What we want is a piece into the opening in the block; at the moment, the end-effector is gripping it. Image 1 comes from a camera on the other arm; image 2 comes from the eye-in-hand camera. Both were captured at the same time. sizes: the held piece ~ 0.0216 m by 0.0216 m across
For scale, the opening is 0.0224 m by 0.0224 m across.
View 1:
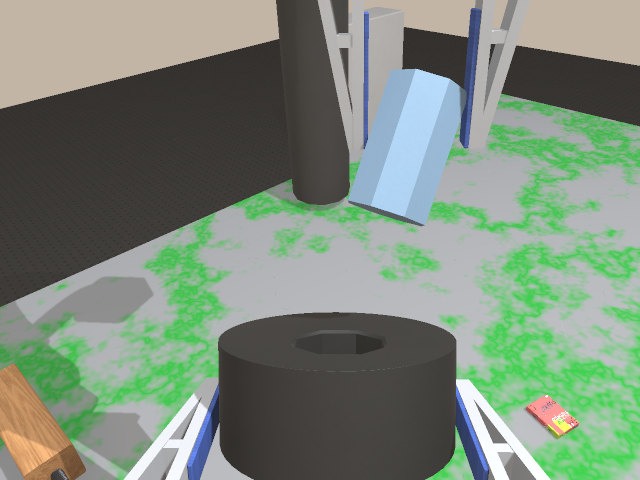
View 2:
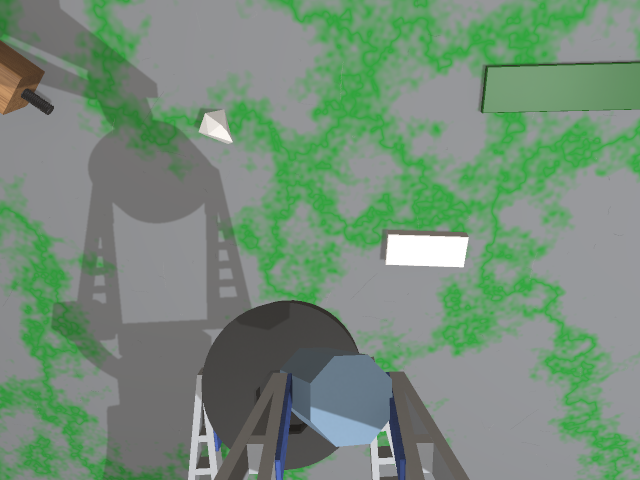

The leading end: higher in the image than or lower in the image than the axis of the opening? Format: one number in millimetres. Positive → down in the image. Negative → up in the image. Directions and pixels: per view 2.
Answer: -13
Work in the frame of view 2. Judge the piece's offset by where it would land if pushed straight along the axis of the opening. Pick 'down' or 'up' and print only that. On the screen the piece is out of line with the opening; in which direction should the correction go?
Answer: down
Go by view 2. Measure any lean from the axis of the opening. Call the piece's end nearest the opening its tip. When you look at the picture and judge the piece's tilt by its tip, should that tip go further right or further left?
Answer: The tip should go further right.
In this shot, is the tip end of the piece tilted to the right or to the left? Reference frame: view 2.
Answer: It's tilted to the left.
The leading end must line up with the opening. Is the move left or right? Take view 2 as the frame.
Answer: left
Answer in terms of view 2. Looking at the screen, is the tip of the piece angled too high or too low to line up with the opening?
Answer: Too low
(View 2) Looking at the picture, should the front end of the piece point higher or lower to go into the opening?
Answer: higher
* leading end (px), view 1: [385, 213]
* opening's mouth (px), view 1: [339, 341]
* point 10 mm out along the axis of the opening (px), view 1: [339, 302]
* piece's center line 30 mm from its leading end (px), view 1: [419, 109]
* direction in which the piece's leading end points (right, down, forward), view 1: [-0.31, 0.95, 0.02]
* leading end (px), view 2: [313, 382]
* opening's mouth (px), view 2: [285, 401]
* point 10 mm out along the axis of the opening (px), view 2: [282, 408]
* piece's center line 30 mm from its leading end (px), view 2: [343, 396]
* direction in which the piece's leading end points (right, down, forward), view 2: [-0.28, 0.15, 0.95]
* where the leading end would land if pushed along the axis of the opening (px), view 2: [317, 366]
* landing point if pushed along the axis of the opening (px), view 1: [384, 329]
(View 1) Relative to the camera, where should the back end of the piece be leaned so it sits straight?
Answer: Toward the camera
